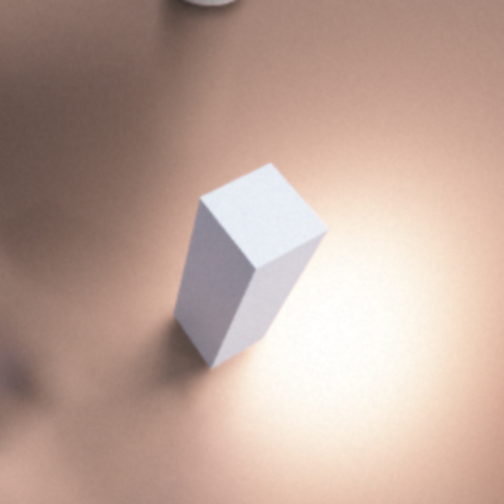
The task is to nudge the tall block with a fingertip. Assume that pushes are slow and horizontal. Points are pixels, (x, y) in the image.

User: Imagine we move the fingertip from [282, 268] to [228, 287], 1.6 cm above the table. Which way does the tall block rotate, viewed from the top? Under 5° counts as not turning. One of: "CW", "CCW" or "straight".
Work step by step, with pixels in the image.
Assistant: In the image, it goes mostly left.
The center of mass is at [237, 279]. Projected to the push's height, it's at [224, 310].
The push's line passes above the center of mass.
Pushing left, above the center of mass, turns it counterclockwise.
Answer: CCW
